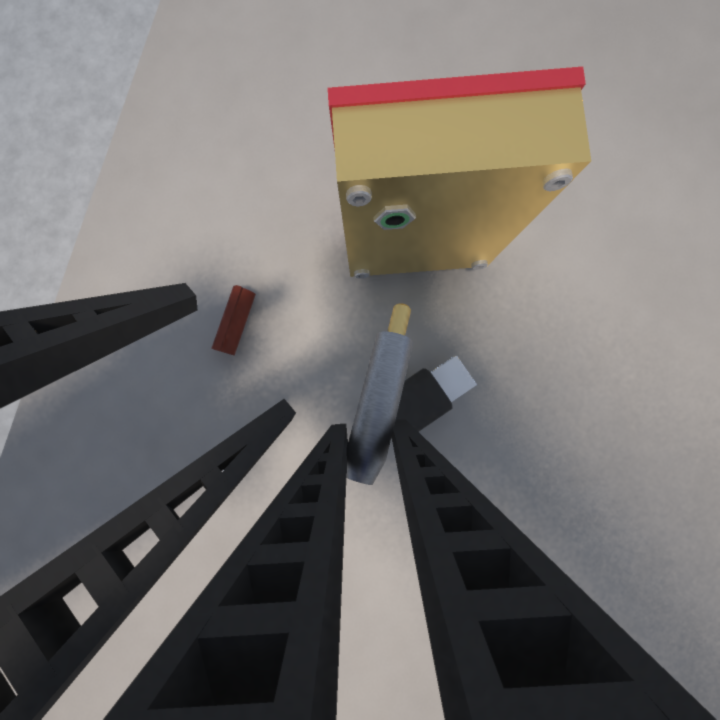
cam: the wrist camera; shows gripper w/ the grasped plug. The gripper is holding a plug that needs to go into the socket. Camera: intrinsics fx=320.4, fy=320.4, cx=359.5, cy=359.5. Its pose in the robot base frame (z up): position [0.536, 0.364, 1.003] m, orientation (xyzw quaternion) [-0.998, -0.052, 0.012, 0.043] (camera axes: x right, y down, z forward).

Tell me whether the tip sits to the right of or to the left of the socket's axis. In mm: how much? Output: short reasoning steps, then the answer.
Tip at (402, 306), socket at (394, 220)
Gap along the axis ≈ 27.4 mm
Pushed straight in, it lands at (395, 221)
Its miss has a component of 0.7 px to the right
Scale that way ≈ 3.21 px/mm
Offset = 0.7 / 3.21 = 0.2 mm
=> 0.2 mm right
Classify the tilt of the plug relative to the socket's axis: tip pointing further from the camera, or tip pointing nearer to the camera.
Further
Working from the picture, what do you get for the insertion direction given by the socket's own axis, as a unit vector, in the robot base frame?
[-0.17, 0.98, 0.00]
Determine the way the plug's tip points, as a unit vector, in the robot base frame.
[0.15, 0.98, -0.16]
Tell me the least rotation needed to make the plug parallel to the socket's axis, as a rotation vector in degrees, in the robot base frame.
[9, 2, 19]
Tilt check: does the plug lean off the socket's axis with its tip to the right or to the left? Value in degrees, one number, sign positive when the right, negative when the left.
17
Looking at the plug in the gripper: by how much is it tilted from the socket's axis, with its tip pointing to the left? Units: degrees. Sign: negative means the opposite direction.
-17
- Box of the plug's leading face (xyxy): [396, 303, 409, 309]
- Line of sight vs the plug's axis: 65°
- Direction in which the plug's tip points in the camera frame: [0.25, -0.94, 0.24]
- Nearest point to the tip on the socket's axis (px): (402, 306)
